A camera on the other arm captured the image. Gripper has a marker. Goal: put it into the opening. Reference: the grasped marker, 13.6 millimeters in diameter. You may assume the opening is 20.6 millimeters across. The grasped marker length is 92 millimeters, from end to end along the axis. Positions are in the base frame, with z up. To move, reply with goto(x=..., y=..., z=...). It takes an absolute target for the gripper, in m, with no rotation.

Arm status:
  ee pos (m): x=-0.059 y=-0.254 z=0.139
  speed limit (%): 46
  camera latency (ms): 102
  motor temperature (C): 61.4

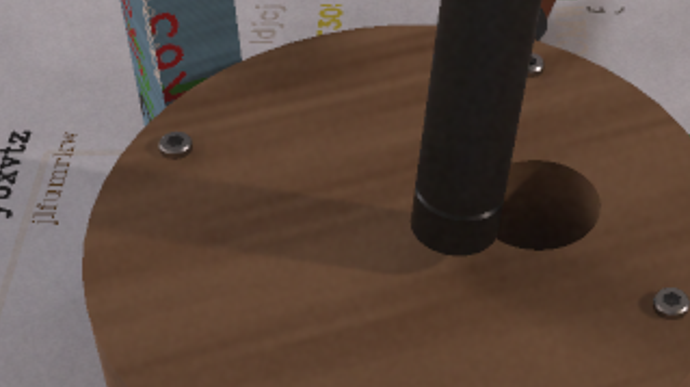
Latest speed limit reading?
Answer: 46%

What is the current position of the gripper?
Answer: x=-0.059 y=-0.254 z=0.139

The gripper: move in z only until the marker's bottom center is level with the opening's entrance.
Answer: goto(x=-0.059, y=-0.254, z=0.135)
